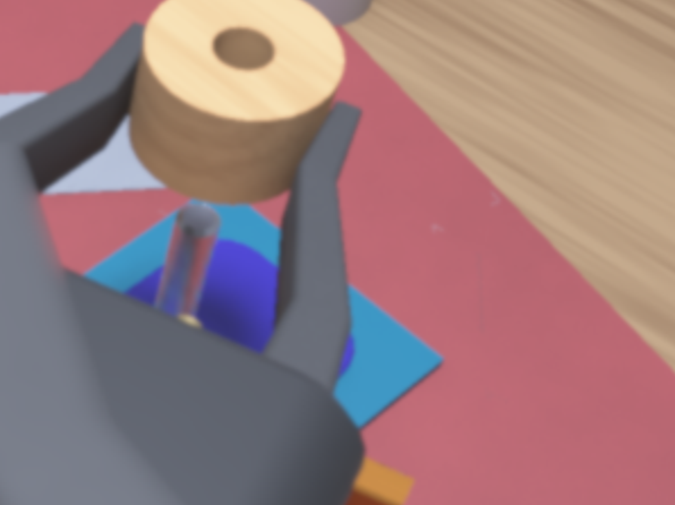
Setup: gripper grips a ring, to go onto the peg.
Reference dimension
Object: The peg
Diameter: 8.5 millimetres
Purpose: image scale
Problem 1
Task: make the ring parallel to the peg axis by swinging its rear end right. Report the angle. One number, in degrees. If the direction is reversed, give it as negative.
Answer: 0

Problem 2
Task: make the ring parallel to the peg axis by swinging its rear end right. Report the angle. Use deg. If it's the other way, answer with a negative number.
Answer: 0

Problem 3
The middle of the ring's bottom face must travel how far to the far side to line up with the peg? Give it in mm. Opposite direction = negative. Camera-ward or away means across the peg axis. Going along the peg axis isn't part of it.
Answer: -0.7

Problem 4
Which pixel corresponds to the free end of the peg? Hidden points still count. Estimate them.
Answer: (199, 216)

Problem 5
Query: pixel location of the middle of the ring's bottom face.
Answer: (220, 136)

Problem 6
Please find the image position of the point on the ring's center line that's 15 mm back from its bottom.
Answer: (236, 76)

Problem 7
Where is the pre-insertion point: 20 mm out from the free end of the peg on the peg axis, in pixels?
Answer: (217, 144)

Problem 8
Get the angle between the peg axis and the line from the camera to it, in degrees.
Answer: 42

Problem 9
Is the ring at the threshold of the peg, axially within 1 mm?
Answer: no

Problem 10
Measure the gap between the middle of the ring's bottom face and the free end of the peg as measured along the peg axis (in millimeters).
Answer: 21.3

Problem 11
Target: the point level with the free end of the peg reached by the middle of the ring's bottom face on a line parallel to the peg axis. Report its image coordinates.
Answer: (200, 214)

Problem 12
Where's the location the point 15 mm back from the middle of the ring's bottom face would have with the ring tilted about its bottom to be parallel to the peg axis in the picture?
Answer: (236, 76)
